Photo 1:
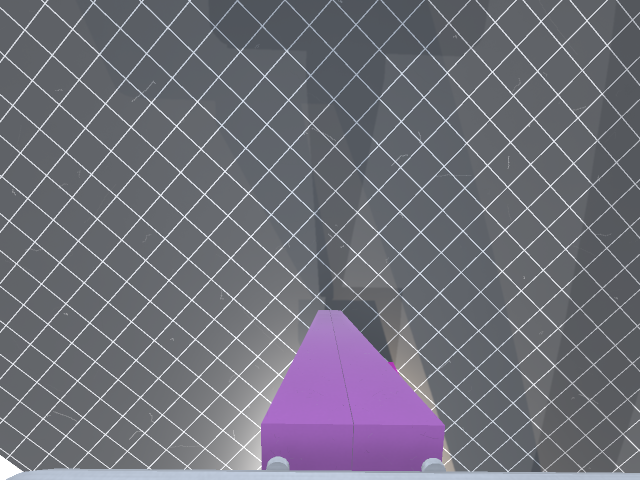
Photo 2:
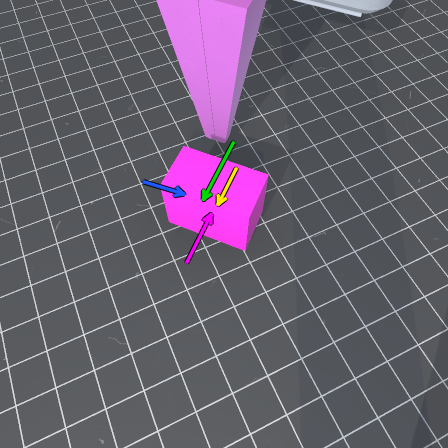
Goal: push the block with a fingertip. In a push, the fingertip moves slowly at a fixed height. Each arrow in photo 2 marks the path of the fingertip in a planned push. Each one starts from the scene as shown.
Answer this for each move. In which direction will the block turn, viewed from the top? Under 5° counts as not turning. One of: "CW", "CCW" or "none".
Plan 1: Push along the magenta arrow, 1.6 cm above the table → none
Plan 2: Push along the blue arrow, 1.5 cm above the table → none
